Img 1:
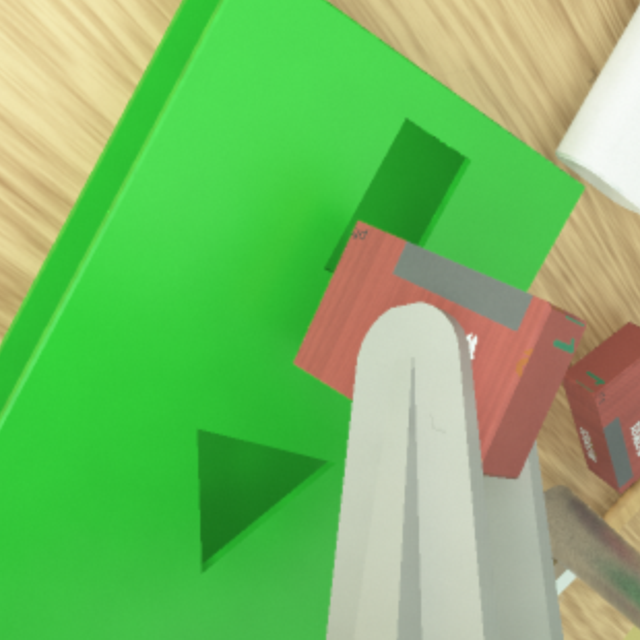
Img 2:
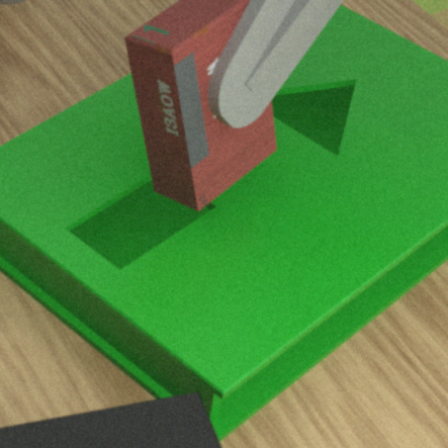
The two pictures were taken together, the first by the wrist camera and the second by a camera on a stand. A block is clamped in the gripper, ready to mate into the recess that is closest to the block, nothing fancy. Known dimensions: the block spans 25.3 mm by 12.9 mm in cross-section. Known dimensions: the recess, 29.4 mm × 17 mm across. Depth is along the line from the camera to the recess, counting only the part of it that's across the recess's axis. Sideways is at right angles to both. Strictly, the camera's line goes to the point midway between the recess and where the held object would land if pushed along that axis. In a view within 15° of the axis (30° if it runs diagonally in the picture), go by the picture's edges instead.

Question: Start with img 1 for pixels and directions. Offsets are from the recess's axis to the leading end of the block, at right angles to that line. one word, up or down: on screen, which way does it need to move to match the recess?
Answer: up
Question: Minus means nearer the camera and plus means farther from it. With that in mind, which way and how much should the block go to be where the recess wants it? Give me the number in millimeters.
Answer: +3.4 mm
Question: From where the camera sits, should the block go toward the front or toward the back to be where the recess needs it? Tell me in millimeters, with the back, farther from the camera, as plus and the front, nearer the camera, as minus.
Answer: +3.4 mm
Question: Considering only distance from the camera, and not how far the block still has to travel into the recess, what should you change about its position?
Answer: Move it farther from the camera
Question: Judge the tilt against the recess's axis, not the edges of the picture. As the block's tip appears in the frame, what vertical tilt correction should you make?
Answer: Tip tilted up
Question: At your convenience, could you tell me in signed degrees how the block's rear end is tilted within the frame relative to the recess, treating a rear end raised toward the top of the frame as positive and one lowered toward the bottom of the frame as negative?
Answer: +7.2°
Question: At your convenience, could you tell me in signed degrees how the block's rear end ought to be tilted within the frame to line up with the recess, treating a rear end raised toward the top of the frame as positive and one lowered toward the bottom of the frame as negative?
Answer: -7.2°
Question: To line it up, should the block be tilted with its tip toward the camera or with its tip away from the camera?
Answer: Tilt it 11.6° with its tip away from the camera.
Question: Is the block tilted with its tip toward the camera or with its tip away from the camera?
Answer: It's tilted 11.6° with its tip toward the camera.
